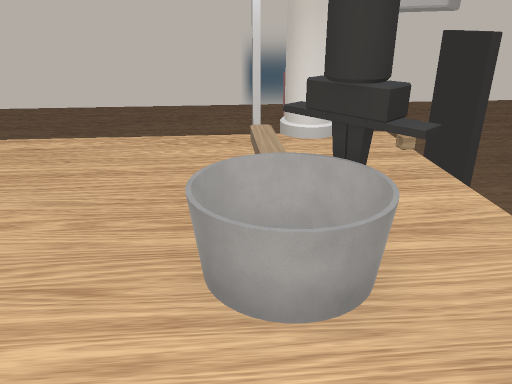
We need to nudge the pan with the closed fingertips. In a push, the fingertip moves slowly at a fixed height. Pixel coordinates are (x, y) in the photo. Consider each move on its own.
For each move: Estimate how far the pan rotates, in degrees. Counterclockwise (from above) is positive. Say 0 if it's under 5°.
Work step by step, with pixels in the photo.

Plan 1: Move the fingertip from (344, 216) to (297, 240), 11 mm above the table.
Center of mass: (287, 230)
Looking along the push, its line passes 2 mm right of the center of mass.
That leaves almost no lever to turn it.
Answer: 0

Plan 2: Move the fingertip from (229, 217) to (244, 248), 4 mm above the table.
Center of mass: (287, 230)
Looking along the push, its line passes 26 mm right of the center of mass.
Pushing on the right turns it counterclockwise.
Answer: 18

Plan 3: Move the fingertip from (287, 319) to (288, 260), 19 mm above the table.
Center of mass: (287, 230)
Looking along the push, its line passes 1 mm right of the center of mass.
That leaves almost no lever to turn it.
Answer: 0

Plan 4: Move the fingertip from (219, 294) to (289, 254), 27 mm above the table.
Center of mass: (287, 230)
Looking along the push, its line passes 24 mm right of the center of mass.
Pushing on the right turns it counterclockwise.
Answer: 9

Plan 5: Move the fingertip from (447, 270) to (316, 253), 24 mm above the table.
Center of mass: (287, 230)
Looking along the push, its line passes 25 mm left of the center of mass.
Pushing on the left turns it clockwise.
Answer: -17

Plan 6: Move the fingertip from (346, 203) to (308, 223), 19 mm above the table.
Center of mass: (287, 230)
Looking along the push, its line passes 2 mm right of the center of mass.
That leaves almost no lever to turn it.
Answer: 0

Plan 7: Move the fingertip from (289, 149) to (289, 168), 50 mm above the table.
Center of mass: (287, 230)
Looking along the push, its line passes 1 mm left of the center of mass.
That leaves almost no lever to turn it.
Answer: 0

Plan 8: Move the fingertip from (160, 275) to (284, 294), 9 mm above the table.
Center of mass: (287, 230)
Looking along the push, its line passes 52 mm right of the center of mass.
Pushing on the right turns it counterclockwise.
Answer: 39
